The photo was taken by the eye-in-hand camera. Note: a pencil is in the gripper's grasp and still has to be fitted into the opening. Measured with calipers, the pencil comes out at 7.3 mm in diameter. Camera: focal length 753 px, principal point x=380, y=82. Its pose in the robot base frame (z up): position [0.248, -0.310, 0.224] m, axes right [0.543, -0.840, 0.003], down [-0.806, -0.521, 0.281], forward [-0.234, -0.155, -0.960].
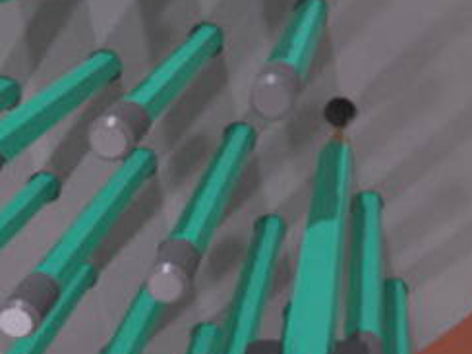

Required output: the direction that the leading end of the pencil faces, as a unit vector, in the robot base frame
[0.02, 0.01, -1.00]
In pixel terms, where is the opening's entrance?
x=339, y=113
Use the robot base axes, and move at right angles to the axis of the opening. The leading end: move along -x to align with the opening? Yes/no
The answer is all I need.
no
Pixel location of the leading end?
x=339, y=127
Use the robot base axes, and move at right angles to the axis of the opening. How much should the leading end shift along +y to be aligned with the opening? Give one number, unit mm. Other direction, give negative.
1.8
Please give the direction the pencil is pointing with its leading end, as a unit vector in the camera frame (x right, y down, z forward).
[0.00, -0.31, 0.95]
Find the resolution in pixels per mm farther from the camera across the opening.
3.9
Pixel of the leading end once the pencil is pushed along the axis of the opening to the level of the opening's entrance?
x=339, y=126
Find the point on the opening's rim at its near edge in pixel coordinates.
x=342, y=98
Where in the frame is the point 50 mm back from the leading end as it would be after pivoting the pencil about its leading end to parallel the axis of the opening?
x=326, y=220
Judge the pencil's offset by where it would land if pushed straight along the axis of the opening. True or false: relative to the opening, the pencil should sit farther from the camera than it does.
False
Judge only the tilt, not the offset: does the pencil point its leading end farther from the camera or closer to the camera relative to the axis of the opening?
closer
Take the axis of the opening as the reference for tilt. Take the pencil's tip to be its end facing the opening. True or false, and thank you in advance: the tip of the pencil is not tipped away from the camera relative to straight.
True
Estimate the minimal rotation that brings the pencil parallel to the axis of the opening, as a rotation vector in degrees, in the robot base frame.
[-1, 1, 0]
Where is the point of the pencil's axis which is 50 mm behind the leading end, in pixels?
x=326, y=227
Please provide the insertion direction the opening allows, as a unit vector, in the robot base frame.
[0.00, 0.00, -1.00]
